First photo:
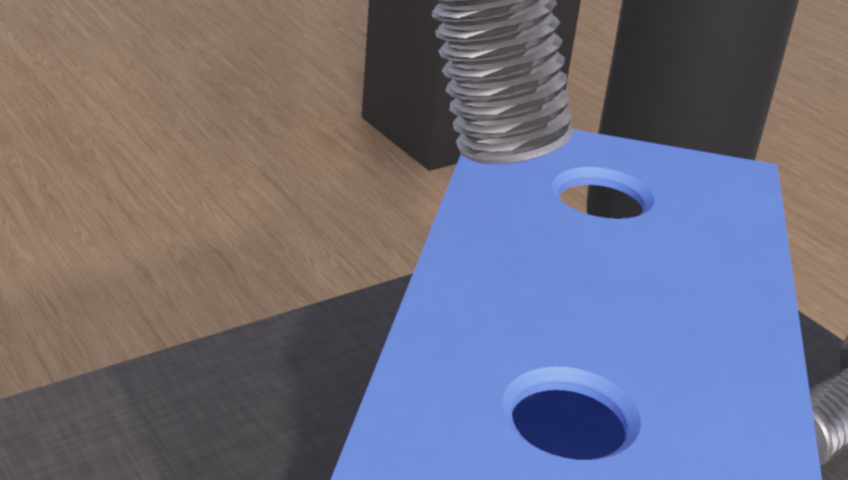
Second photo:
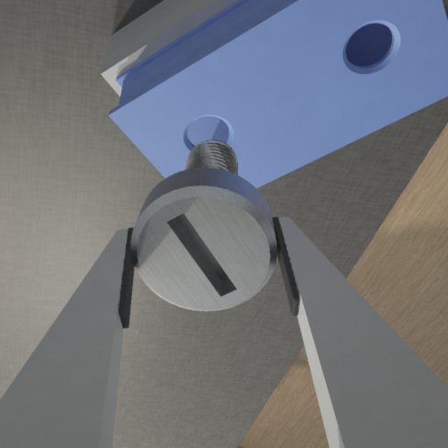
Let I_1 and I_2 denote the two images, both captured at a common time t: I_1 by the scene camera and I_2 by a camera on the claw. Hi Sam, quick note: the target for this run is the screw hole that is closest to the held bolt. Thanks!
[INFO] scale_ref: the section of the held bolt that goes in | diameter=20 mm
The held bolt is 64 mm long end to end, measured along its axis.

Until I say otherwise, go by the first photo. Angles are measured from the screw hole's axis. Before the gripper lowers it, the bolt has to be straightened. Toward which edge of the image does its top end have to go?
Right
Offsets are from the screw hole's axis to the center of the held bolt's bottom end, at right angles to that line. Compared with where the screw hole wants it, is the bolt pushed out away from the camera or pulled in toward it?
Pushed out
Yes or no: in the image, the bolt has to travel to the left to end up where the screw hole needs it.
No
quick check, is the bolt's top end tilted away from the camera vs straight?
yes
